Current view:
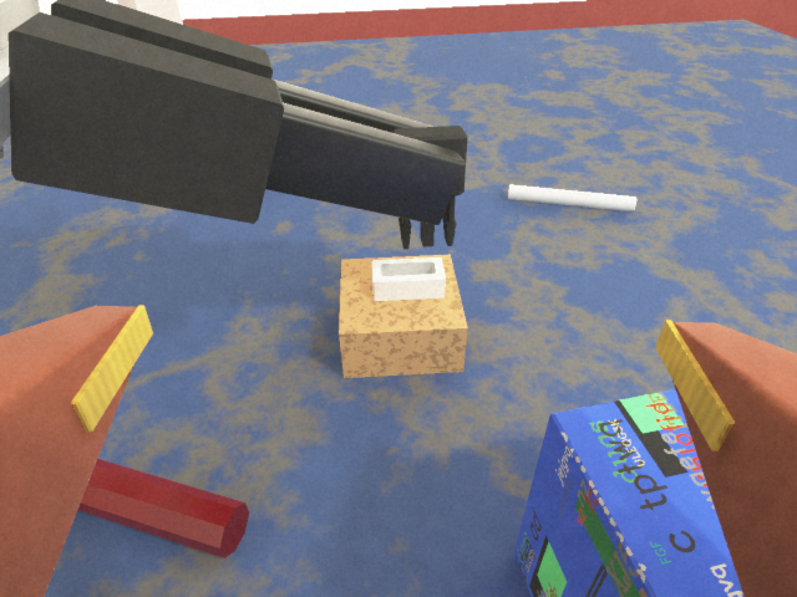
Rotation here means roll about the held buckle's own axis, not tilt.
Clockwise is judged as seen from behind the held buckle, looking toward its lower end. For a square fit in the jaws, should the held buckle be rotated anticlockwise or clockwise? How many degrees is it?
Anticlockwise, 8°
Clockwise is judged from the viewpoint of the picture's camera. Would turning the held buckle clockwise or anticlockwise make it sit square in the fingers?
Anticlockwise
